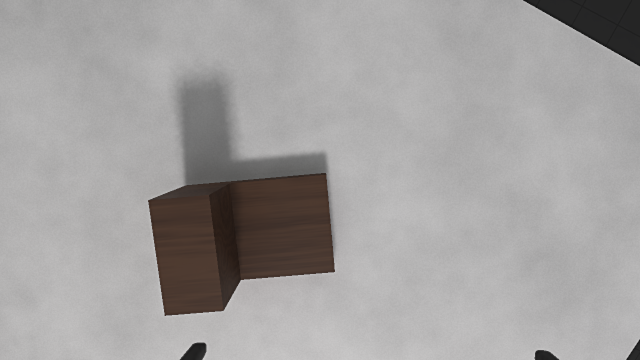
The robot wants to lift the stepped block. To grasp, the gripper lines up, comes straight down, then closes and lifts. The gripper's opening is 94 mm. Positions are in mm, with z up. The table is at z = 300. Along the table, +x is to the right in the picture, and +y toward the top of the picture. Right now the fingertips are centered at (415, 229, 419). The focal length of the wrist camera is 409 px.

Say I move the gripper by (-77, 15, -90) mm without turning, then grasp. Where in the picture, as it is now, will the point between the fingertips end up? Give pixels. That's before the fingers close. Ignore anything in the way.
(198, 226)

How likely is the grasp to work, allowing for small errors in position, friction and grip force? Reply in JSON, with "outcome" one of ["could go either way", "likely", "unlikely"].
{"outcome": "likely"}

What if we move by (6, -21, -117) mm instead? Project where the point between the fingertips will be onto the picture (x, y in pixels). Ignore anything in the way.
(357, 277)

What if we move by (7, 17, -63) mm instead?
(371, 236)
